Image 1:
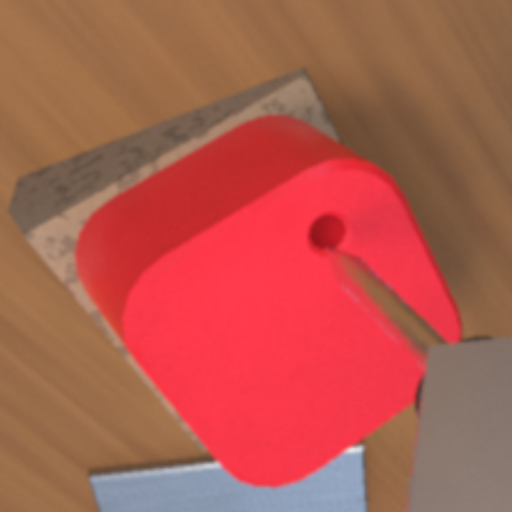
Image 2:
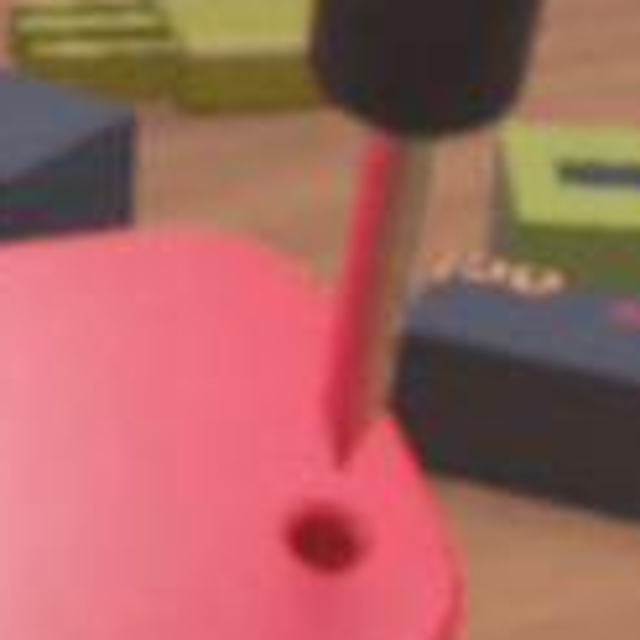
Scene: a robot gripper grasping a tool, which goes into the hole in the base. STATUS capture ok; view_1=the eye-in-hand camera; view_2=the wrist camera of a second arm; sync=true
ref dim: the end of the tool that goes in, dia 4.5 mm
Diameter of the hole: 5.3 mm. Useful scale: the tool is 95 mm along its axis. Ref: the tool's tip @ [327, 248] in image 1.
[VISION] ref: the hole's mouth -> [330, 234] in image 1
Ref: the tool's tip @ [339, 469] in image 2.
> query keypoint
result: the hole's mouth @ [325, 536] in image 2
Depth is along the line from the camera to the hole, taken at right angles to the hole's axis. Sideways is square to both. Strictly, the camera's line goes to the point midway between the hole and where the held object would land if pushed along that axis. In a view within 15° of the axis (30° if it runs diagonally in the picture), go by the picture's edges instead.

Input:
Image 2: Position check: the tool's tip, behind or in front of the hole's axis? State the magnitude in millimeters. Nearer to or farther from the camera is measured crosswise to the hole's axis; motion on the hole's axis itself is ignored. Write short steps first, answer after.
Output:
Image 2: tip at [339, 469], hole at [325, 536]
Image 1: tip at [327, 248], hole at [330, 234]
Let g be the gap along the axis, d the offset away from image 2's camera, and s the offset to the right in image 2
s ≈ -0.7 mm
In image 2 it looks 4.6 mm out along the axis: 0.65 g + 0.76 d = 4.6
In image 1 it looks 0.9 mm out along the axis: 0.51 g - 0.72 d - 0.46 s = 0.9
Solving: g = 4.4 mm, d = 2.3 mm
Answer: 2.3 mm behind
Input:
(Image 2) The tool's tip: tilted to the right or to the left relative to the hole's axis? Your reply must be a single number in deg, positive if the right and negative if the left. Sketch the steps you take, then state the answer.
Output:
Tip at [339, 469]
30 mm back along its center line: [399, 148]
If it were straight, that would be at [448, 154]
The difference has a component of 48.1 px to the left
At about 16.48 px/mm, that's 48.1 / 16.48 = 2.9 mm
Its tail end leans asin(2.9 / 30) = 6° that way, so its tip points to the right
Answer: 6
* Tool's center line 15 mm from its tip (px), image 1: [378, 298]
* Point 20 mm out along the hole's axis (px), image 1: [396, 285]
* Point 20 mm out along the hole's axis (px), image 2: [394, 341]
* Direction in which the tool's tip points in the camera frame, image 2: [-0.13, 0.66, 0.74]
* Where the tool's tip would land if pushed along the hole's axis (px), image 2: [325, 509]
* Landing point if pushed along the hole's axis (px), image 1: [314, 238]
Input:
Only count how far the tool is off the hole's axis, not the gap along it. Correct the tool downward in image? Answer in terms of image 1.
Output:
No
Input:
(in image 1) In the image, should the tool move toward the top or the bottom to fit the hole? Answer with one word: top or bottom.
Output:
top
